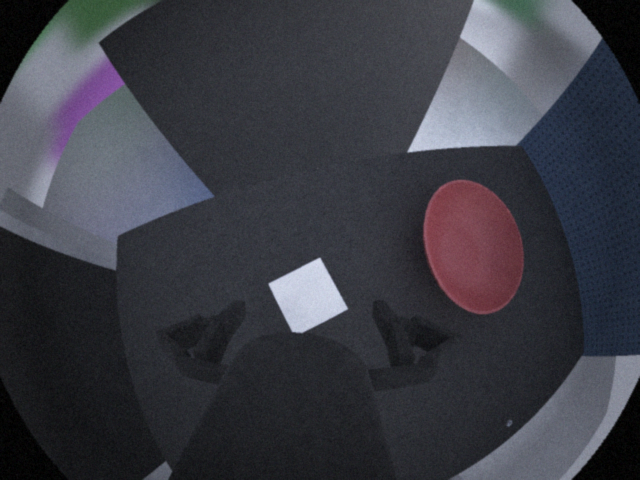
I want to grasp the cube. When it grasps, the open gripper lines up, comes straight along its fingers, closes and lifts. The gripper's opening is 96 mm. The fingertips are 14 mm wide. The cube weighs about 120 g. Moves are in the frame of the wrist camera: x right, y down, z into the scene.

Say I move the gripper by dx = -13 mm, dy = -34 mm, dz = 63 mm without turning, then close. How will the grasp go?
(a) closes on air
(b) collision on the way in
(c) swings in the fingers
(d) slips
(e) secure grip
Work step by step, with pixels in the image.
Open fingertips: (252, 257) and (345, 257)
Their height above the table: 26 mm
Way in: clear.
The fingers overlap it by 31 mm from their tips.
They meet a corner or a slope.
That's too steep for friction to hold.
Answer: d
